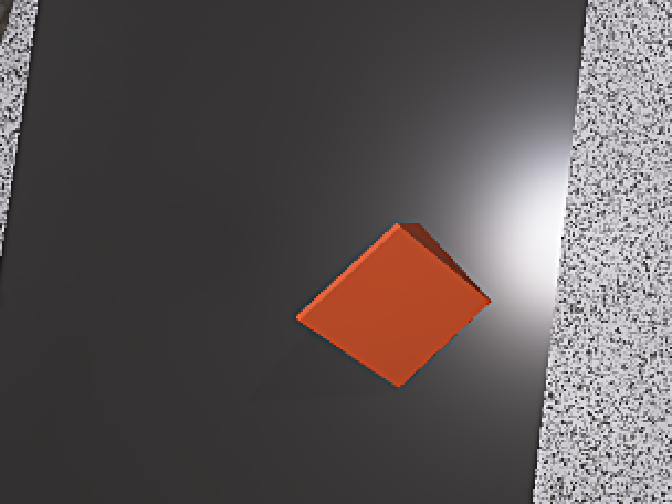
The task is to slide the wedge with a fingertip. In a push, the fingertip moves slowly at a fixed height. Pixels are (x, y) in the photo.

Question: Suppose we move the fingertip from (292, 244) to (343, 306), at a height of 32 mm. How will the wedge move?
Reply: It slides, and turns counterclockwise by about 20° (seen from above).
